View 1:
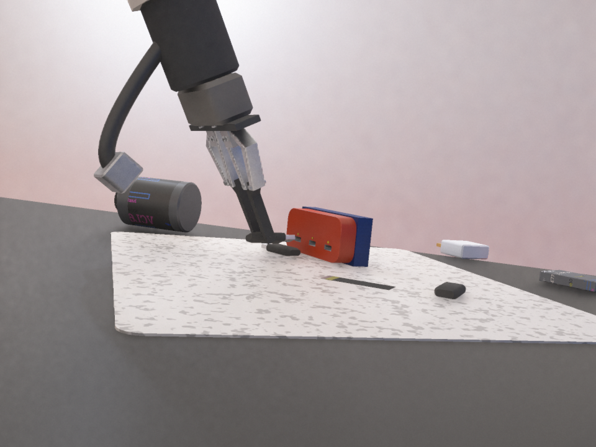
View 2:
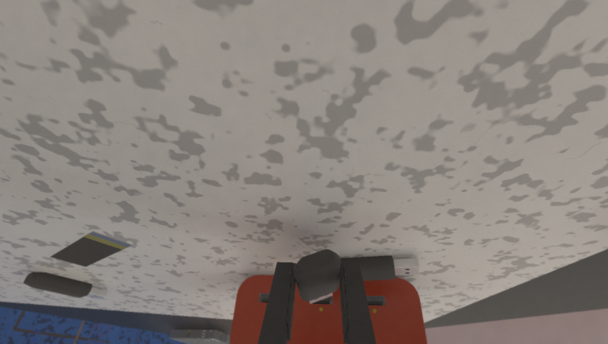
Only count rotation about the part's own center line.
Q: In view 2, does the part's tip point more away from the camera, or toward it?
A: away

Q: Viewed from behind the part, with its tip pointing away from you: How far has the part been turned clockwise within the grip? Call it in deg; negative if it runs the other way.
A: -21.0

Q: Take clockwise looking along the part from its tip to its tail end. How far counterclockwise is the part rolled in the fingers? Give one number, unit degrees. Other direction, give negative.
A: -21.0

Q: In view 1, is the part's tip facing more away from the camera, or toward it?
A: away

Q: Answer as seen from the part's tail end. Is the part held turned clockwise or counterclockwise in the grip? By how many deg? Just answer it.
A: counterclockwise, 21.0 deg

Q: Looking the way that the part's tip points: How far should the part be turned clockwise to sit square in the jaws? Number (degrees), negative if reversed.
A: 21.0
